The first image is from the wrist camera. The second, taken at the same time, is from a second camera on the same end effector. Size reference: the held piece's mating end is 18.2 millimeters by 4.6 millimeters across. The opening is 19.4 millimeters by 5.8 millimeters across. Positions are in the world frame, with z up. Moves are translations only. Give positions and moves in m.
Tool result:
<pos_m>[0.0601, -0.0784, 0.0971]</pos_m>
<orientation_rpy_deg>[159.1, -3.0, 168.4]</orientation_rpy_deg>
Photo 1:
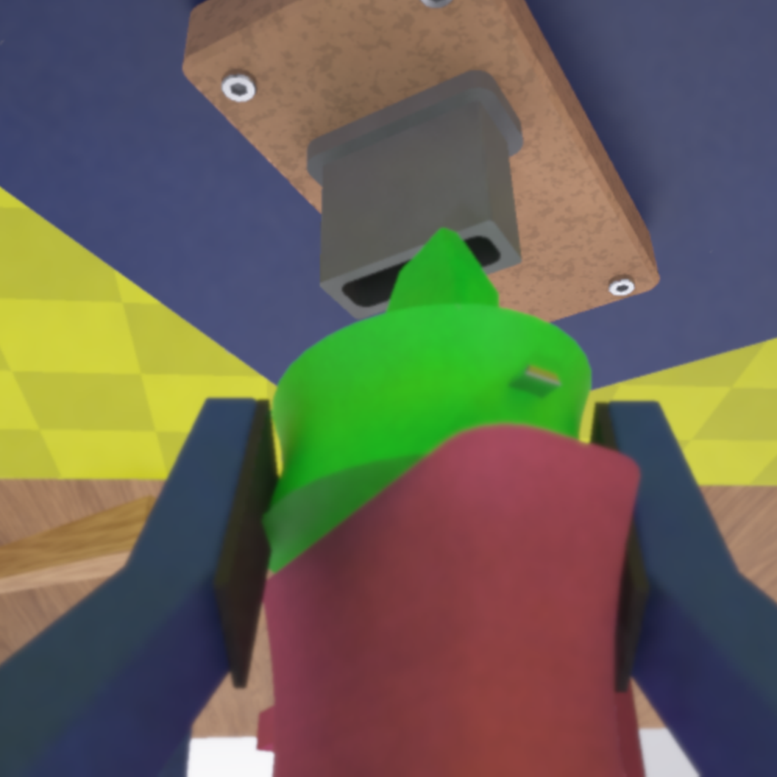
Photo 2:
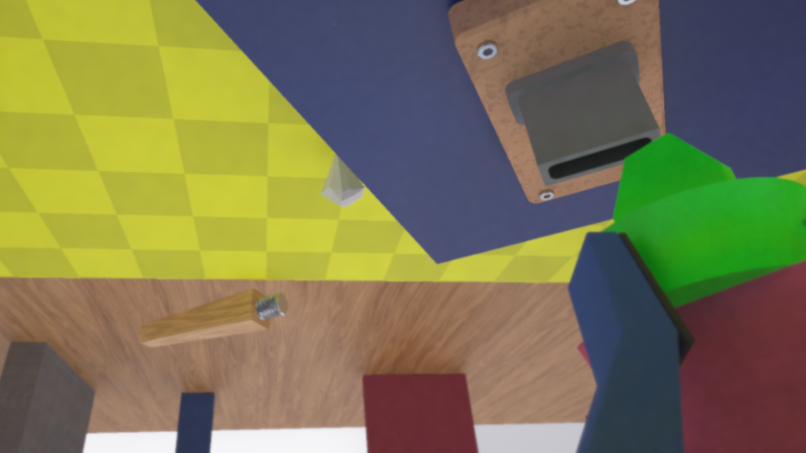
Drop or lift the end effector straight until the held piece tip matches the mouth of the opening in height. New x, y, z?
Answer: [0.0601, -0.0784, 0.0890]
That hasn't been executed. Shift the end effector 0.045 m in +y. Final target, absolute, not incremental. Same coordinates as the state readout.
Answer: [0.0601, -0.0334, 0.0971]
